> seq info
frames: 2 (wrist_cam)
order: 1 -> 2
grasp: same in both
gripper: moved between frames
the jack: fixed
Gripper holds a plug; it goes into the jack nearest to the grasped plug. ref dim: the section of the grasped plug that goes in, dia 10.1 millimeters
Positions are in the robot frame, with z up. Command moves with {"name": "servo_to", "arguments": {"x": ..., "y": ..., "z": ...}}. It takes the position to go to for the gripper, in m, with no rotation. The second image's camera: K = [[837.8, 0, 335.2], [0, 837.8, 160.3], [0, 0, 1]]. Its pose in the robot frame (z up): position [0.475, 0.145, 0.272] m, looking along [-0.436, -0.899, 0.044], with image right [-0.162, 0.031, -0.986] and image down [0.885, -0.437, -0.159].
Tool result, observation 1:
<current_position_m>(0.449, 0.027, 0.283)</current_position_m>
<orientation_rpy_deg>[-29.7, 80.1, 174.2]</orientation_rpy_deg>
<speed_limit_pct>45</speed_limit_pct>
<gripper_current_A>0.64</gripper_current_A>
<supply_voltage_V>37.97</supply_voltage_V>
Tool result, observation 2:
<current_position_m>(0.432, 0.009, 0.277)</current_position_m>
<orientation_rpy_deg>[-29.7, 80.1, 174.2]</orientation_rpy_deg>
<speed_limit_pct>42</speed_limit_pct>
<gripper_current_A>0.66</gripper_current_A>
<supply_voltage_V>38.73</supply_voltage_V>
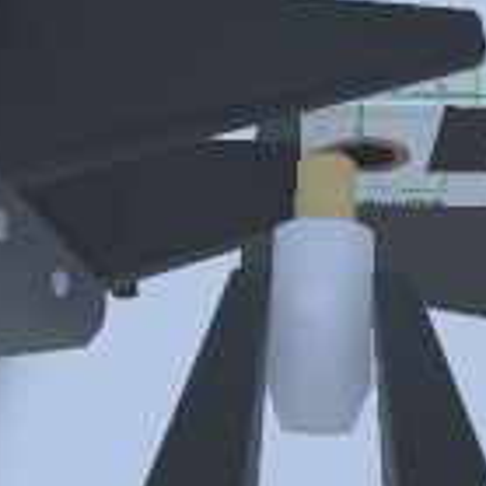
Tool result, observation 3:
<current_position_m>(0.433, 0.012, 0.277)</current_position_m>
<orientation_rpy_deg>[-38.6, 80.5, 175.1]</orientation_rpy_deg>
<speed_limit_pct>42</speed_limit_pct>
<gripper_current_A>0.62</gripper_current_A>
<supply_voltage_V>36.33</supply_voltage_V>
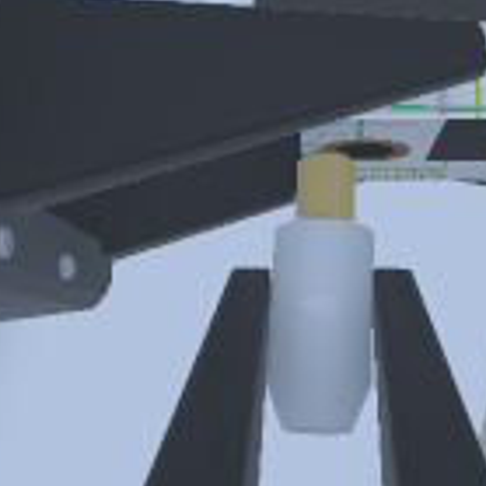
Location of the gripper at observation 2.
(0.432, 0.009, 0.277)
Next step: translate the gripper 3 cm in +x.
{"name": "servo_to", "arguments": {"x": 0.463, "y": 0.012, "z": 0.277}}
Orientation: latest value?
[-38.6, 80.5, 175.1]
